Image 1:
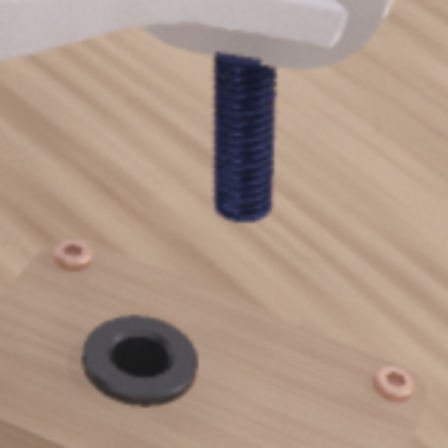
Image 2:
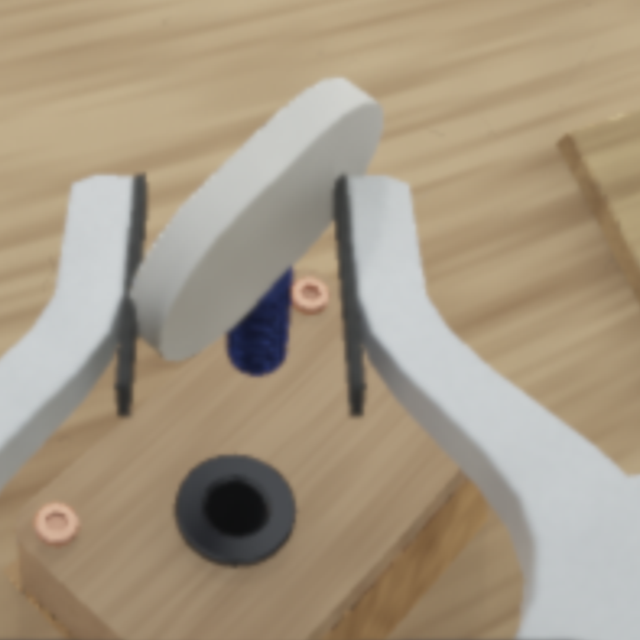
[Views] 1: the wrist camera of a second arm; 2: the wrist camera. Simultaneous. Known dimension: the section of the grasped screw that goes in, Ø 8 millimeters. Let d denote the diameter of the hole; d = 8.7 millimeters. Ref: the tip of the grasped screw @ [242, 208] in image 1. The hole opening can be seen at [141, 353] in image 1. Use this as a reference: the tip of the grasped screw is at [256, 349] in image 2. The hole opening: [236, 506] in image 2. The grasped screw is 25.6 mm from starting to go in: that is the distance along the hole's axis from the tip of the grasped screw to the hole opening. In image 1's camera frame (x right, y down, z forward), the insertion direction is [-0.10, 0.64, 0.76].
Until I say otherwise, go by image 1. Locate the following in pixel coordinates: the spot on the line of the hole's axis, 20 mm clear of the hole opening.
[158, 247]
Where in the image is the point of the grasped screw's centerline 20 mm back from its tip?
[245, 73]
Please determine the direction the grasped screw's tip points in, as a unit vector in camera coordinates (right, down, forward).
[0.05, 0.69, 0.72]
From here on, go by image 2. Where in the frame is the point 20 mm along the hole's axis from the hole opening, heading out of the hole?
[253, 445]
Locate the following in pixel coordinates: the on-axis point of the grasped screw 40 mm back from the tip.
[261, 196]
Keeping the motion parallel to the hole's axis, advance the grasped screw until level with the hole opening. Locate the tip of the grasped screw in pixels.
[235, 436]
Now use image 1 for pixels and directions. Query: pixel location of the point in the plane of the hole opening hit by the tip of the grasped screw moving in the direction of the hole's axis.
[211, 343]
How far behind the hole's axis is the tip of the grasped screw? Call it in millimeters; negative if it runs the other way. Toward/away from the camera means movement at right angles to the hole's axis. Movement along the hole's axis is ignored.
+5
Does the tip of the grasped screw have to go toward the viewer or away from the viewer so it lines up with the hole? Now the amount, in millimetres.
toward, 5 mm
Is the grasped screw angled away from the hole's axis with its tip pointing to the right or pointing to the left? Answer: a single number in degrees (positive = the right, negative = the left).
+9
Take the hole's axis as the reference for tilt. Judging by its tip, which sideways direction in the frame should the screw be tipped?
Left
